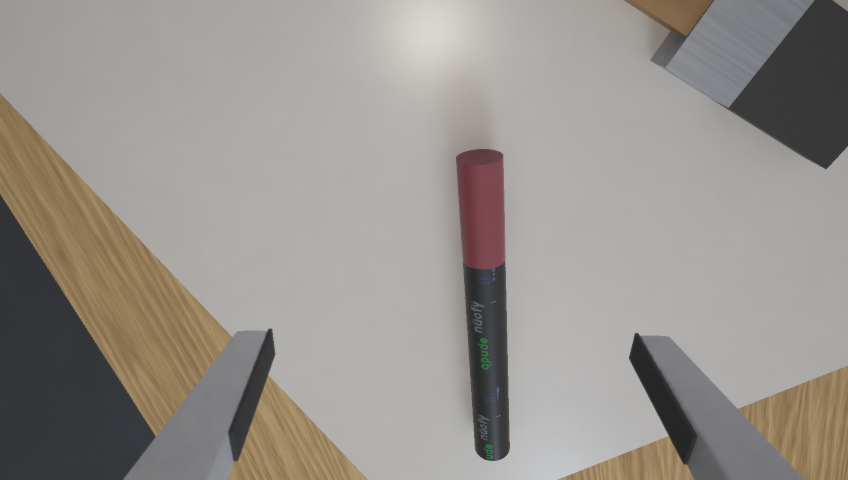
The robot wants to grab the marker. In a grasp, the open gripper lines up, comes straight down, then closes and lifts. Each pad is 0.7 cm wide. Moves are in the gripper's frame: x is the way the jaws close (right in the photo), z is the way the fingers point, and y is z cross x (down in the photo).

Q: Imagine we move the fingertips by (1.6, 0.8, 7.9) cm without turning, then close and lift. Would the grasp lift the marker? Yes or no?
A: Yes
